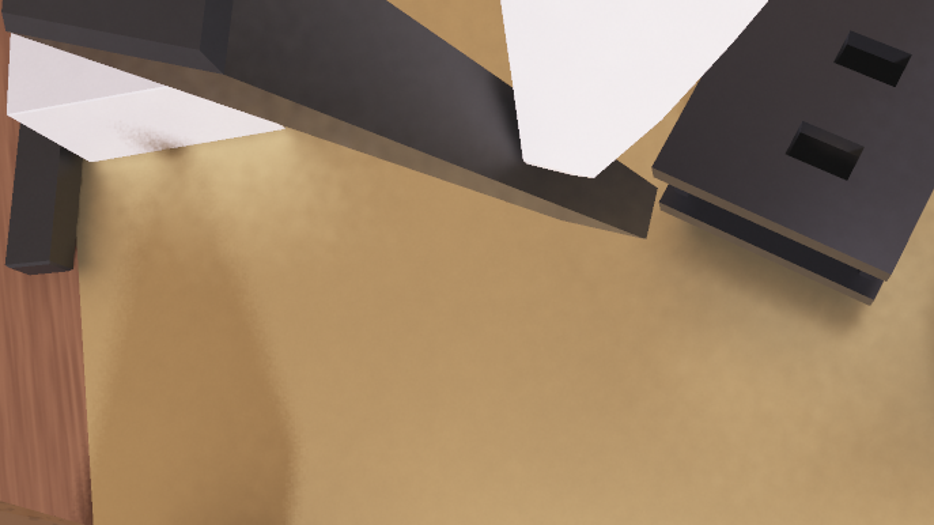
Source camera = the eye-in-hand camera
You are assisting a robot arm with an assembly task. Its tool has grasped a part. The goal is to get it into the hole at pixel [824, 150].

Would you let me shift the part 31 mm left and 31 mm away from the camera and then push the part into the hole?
Not yet. That move goes the wrong way. Swing the part's top 8.4° right and 16.2° away from the camera, pivoting on its leading end. Roll it 11.5° clockwise, as seen from its top. Move the part 31 mm right and 31 mm away from the camera. Then guide it straight in.

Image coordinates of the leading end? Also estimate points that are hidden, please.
[610, 205]

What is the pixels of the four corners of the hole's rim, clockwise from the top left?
[802, 120], [864, 146], [847, 180], [784, 154]

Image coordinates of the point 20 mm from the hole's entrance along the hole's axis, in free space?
[841, 86]

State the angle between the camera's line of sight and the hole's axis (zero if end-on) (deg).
29.1

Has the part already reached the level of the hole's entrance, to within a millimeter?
No

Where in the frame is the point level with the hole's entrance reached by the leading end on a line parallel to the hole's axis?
[646, 306]

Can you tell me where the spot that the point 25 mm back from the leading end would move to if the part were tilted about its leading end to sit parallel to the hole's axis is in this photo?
[566, 86]
